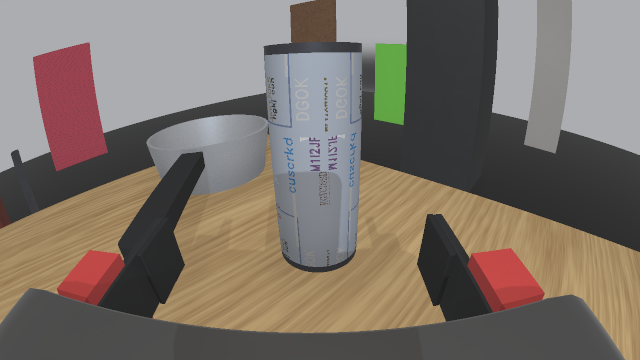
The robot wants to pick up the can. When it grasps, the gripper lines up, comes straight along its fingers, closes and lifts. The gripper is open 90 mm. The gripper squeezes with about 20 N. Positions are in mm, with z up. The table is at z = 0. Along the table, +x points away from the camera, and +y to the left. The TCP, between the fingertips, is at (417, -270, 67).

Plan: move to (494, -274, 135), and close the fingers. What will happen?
It's held firmly, and lifts cleanly.

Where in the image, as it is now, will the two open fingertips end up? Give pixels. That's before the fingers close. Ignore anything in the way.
(225, 47) and (393, 42)

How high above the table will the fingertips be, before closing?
135 mm
